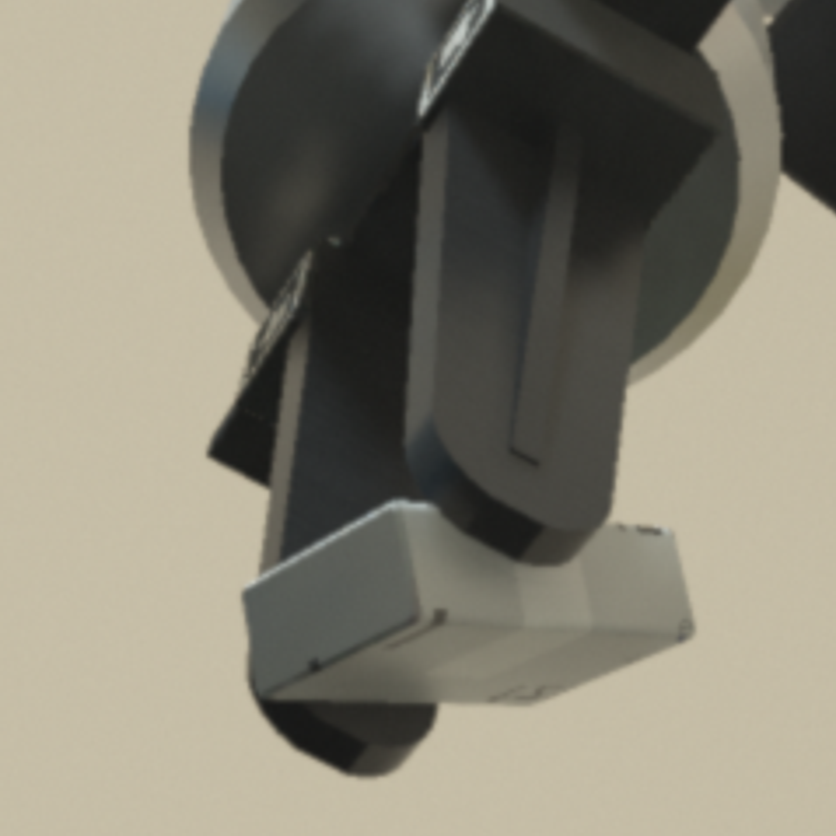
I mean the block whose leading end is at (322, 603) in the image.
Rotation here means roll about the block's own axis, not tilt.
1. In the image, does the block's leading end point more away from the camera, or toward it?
Toward
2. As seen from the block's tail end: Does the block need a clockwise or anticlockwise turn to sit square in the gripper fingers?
Clockwise
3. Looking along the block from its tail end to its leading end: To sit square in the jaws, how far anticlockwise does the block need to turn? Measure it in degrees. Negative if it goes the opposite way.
-22.8
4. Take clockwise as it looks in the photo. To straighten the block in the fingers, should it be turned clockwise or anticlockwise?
Anticlockwise
